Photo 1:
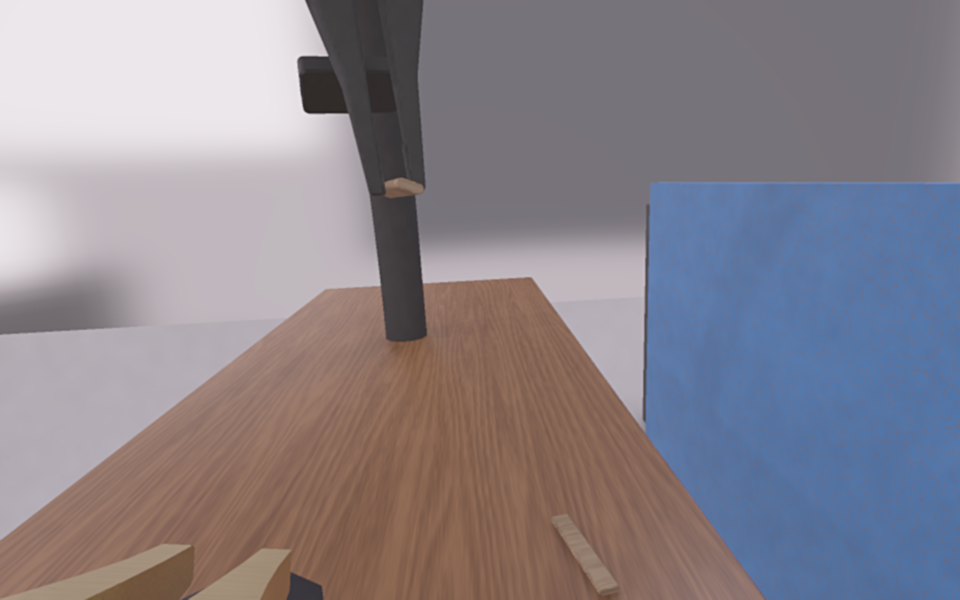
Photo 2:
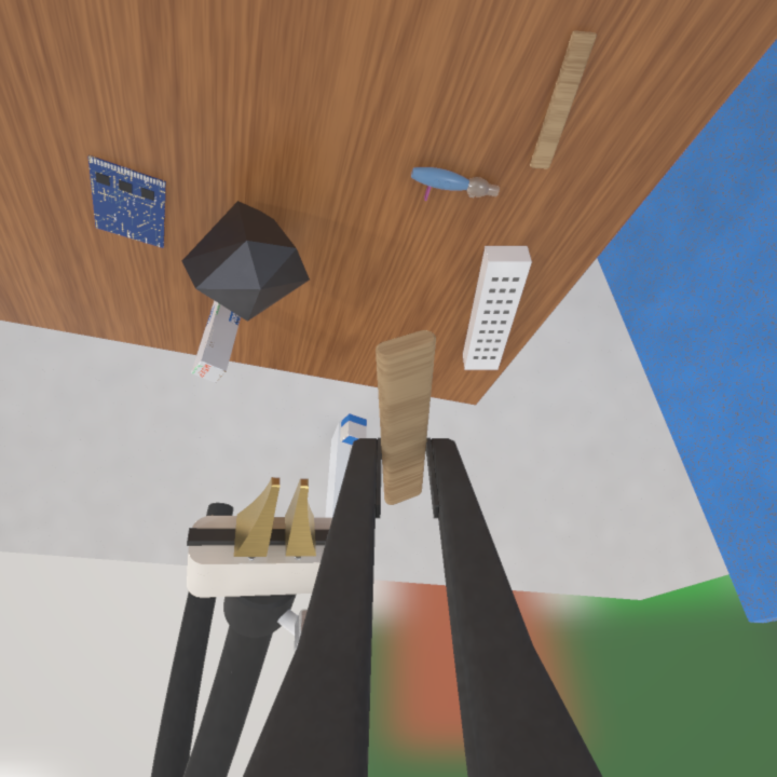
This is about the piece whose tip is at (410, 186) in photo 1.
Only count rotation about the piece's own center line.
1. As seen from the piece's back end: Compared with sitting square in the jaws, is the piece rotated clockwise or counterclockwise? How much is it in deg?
21° counterclockwise
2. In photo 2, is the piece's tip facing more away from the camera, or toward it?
Away
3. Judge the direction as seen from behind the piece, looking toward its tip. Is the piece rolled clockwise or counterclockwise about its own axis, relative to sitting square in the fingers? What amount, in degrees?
21° counterclockwise
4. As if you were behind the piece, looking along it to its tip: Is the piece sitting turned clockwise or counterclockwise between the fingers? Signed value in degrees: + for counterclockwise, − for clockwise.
21
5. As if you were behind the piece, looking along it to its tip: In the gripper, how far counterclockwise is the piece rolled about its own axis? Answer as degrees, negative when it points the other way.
21
